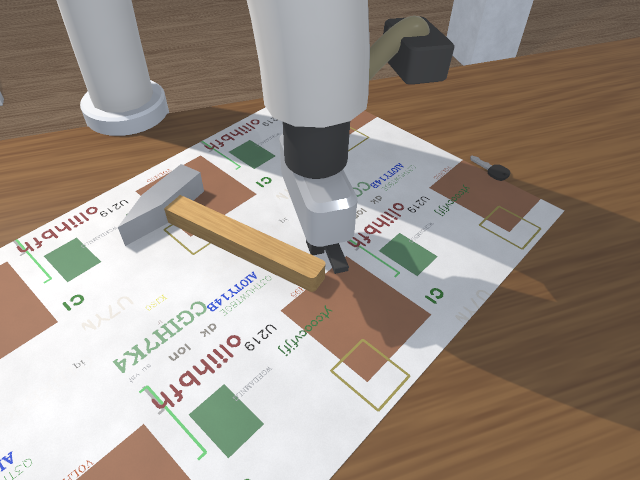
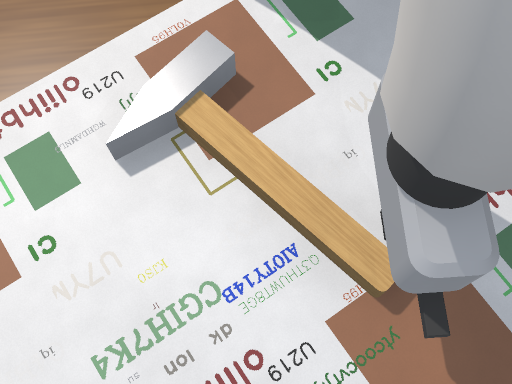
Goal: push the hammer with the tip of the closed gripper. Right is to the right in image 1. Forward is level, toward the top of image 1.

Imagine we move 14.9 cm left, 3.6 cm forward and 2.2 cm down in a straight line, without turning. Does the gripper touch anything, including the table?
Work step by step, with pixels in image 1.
Path of the gripper's tip: (315, 247) to (151, 232)
Height above the table: 1.0 cm to -1.3 cm
After 1.6 cm, a finger hits the hammer at (292, 246).
Answer: Yes.
